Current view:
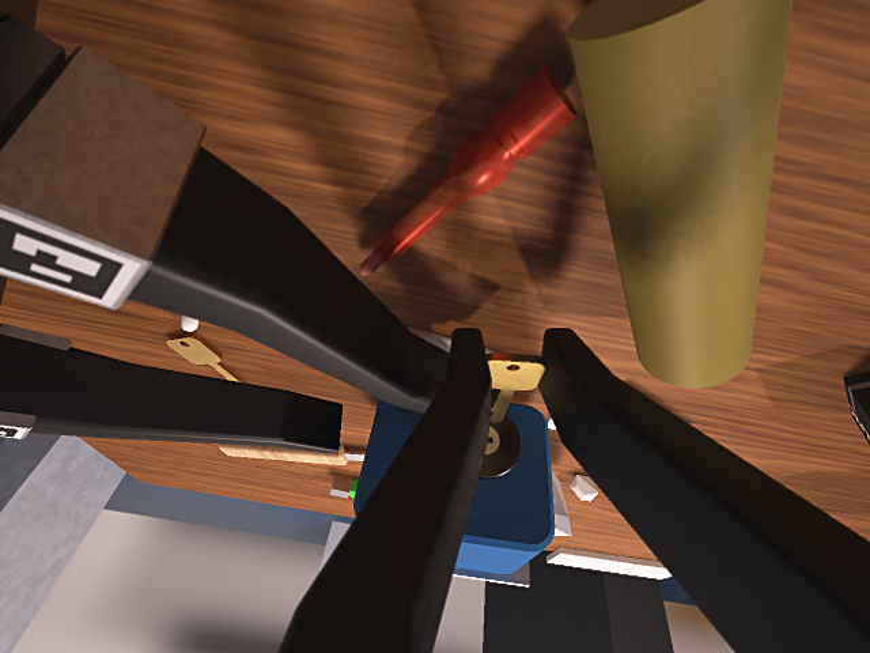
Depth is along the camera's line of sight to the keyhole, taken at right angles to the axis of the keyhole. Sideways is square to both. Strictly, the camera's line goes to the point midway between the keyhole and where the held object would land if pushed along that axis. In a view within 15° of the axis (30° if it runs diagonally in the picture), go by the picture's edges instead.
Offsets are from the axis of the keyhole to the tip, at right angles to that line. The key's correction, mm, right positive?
-1 mm

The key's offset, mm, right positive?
1 mm

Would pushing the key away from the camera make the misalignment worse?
Yes

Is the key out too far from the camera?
Yes

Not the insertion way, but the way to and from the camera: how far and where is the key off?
9 mm too far from the camera

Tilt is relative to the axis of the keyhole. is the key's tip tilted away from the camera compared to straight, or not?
yes

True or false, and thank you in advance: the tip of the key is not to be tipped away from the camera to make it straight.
True

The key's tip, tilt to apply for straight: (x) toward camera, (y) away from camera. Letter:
x
